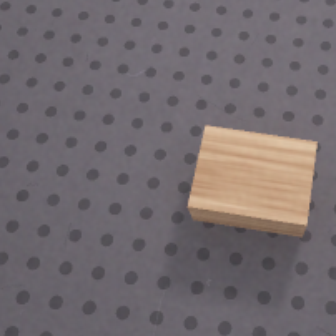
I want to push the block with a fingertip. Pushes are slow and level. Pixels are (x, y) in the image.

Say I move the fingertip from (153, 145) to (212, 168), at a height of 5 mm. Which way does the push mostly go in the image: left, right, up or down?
right

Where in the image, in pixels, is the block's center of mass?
(254, 181)

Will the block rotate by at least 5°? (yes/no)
no
